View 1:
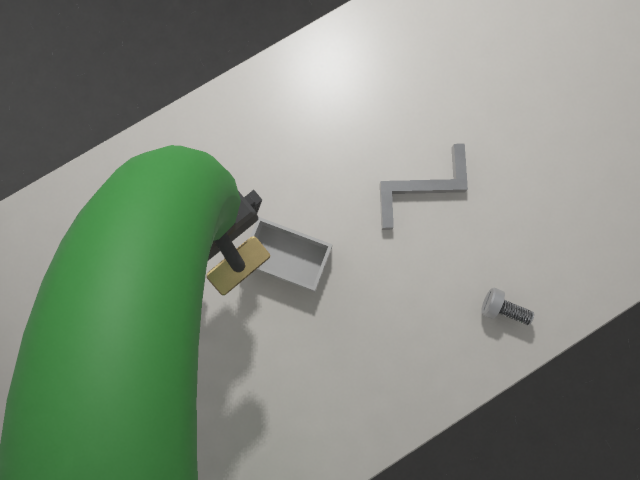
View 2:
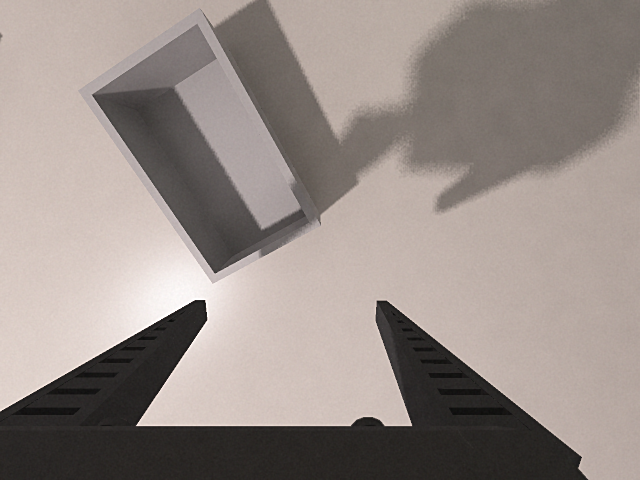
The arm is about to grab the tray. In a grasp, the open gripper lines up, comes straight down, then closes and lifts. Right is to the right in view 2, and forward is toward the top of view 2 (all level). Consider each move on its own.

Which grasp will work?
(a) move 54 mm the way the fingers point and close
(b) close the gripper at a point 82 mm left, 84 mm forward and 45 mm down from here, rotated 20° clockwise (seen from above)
(b)

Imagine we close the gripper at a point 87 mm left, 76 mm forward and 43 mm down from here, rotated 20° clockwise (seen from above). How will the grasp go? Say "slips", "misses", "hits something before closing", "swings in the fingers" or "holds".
holds

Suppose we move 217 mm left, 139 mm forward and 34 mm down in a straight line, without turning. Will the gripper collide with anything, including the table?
No

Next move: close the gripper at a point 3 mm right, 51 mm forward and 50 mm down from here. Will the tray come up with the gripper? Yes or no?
Yes

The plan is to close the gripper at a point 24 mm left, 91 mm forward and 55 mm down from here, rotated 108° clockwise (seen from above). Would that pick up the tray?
Yes

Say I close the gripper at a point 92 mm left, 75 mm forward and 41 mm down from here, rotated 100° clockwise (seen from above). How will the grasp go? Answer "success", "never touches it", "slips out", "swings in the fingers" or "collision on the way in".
slips out

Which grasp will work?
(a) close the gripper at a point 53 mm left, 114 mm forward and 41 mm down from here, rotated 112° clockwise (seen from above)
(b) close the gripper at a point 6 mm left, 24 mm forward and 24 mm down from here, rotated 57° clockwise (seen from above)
(a)

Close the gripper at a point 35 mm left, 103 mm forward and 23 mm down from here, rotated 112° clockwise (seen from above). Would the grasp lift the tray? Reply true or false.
false

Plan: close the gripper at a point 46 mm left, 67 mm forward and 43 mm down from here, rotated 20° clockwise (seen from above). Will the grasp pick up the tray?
No.

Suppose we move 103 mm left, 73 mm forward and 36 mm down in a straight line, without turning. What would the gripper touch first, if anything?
Nothing
